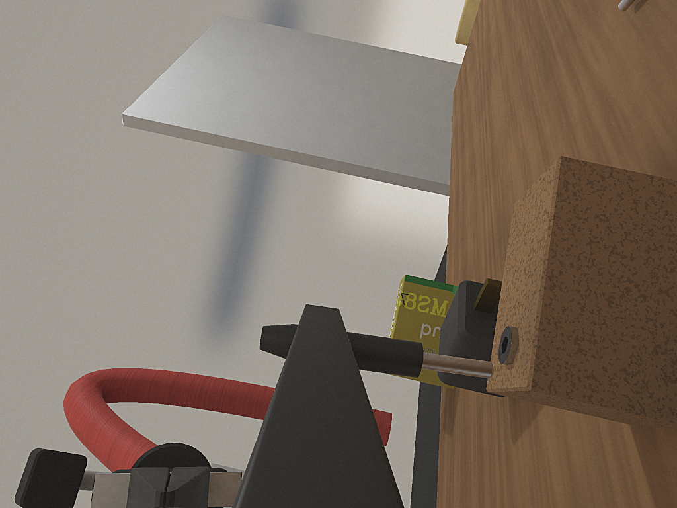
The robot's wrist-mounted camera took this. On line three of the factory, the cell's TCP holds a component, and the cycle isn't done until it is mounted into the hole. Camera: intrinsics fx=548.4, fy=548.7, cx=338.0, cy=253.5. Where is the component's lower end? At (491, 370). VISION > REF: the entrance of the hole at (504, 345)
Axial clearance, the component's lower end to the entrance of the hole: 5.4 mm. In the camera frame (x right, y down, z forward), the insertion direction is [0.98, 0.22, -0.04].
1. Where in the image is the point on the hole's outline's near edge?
(507, 345)
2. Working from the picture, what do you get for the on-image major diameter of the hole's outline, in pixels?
17 px
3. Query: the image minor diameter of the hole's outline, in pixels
5 px
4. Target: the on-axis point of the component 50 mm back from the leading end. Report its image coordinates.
(285, 341)
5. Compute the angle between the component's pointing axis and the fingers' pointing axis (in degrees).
90°
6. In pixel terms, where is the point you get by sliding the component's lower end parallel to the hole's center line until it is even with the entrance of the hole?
(513, 375)
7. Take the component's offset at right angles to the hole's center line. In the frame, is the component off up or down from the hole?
down
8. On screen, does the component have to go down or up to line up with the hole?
Up
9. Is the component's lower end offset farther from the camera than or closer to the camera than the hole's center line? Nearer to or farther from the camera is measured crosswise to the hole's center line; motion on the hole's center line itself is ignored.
Closer
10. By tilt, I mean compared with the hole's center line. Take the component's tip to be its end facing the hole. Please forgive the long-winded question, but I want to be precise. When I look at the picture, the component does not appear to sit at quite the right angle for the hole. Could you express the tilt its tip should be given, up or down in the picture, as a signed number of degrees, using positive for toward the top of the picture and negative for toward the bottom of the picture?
-4°
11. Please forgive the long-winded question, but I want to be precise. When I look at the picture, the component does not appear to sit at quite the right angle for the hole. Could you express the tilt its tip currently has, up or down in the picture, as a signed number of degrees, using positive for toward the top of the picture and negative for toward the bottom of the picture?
+4°
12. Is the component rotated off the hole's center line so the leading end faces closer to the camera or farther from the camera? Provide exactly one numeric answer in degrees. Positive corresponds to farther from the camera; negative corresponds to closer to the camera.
6
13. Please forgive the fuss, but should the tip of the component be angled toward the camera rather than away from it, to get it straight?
Yes
